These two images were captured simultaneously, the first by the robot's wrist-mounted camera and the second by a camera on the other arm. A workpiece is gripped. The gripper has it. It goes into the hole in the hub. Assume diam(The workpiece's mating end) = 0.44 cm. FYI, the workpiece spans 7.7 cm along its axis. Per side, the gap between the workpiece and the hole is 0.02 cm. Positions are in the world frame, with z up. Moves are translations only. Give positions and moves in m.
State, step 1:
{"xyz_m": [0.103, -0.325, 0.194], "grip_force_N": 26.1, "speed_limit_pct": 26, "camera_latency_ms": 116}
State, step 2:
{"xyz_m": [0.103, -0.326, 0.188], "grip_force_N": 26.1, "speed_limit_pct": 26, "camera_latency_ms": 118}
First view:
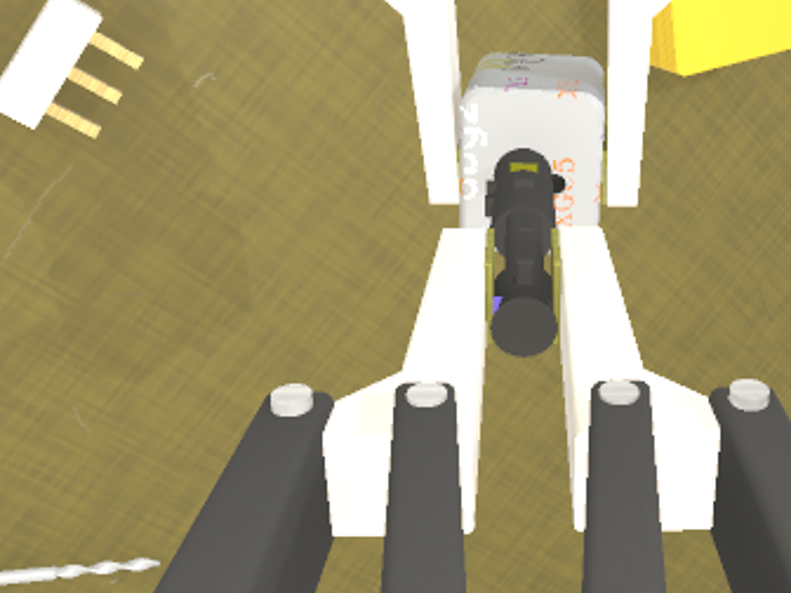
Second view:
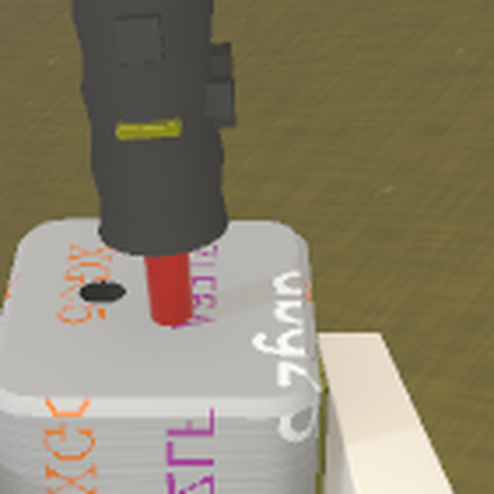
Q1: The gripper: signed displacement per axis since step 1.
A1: [0.000, -0.001, -0.006]

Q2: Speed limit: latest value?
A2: 26%

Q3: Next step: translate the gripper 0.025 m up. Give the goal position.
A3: [0.103, -0.326, 0.213]
